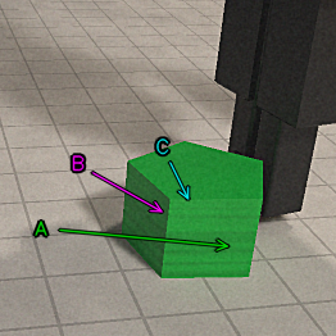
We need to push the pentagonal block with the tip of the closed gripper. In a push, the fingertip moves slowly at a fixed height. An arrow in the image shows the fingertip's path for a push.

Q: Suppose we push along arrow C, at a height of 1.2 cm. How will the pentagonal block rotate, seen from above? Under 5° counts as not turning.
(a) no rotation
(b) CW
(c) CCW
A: a
